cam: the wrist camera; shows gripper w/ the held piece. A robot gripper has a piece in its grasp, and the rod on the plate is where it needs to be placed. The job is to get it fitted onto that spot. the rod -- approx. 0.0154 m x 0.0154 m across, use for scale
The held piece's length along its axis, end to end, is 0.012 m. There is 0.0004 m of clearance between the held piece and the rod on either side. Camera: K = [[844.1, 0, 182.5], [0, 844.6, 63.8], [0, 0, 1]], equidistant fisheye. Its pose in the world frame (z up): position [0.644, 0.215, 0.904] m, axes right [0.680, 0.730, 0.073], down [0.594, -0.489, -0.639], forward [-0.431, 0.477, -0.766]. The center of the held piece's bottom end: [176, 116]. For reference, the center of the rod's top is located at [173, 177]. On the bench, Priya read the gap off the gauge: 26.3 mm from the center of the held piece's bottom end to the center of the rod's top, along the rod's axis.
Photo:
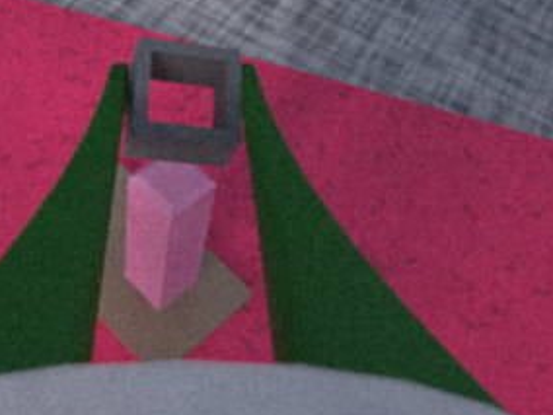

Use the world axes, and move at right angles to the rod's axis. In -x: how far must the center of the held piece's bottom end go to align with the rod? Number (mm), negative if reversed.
0.0
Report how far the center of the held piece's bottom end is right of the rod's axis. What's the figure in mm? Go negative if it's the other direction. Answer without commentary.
-0.8
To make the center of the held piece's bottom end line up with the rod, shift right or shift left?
Right
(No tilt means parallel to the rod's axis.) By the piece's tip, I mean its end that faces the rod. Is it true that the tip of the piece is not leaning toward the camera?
Yes
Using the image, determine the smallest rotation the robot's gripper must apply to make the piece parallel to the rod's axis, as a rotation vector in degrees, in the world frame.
[-1, -13, 0]
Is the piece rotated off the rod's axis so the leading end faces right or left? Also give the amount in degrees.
Left, 9°
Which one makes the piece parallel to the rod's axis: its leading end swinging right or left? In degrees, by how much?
Right, 9°
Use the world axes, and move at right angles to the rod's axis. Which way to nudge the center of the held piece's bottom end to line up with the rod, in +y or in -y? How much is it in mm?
+y, 1.3 mm
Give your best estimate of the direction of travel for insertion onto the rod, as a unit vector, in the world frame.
[0.00, 0.00, -1.00]
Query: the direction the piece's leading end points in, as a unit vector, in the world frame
[-0.22, 0.01, -0.98]
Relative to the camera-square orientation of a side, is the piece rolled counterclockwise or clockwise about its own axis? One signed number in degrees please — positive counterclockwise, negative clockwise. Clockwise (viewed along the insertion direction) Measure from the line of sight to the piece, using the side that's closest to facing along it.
+20
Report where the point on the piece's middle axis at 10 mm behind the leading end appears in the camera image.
[186, 95]
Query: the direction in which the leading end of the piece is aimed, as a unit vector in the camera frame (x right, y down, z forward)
[-0.21, 0.49, 0.85]
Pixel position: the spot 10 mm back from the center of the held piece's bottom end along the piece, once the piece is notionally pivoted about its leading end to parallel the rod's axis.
[179, 87]
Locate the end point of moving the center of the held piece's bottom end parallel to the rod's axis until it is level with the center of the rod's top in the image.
[169, 180]
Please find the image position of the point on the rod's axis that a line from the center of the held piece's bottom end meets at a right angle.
[180, 112]
